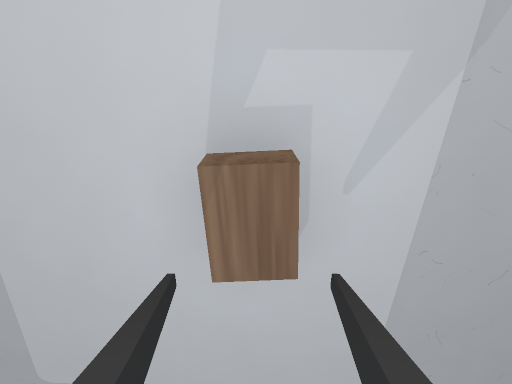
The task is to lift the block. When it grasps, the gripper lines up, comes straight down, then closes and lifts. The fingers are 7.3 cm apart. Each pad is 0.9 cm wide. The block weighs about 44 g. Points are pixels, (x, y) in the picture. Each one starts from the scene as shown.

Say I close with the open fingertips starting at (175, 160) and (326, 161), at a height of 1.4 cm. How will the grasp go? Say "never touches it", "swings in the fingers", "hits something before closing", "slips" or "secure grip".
secure grip

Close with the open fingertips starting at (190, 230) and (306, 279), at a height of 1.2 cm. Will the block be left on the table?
Yes

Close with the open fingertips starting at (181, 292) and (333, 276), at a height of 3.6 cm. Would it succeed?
No

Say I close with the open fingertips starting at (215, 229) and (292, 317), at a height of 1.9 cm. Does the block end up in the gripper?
No

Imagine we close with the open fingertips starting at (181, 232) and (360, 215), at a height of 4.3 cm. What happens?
The fingers miss it, and close on air.

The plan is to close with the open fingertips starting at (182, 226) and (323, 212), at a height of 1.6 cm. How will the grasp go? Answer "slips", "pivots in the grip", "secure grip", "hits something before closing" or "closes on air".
secure grip

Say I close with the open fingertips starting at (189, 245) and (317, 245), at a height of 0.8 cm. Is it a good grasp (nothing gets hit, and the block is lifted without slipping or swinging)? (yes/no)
yes

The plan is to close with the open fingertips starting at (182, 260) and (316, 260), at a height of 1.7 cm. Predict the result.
It's held firmly, and lifts cleanly.

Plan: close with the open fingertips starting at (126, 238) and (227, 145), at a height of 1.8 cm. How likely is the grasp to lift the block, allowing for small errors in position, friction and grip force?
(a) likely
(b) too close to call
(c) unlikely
c

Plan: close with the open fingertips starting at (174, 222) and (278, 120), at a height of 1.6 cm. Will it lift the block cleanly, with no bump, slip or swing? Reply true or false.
false

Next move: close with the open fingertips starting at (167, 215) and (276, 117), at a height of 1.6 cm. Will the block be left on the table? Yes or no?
Yes

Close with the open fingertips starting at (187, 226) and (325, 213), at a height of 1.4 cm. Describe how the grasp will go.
It's held firmly, and lifts cleanly.

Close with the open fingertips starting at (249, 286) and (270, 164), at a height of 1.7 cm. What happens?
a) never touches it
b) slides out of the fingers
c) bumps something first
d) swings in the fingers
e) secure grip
c
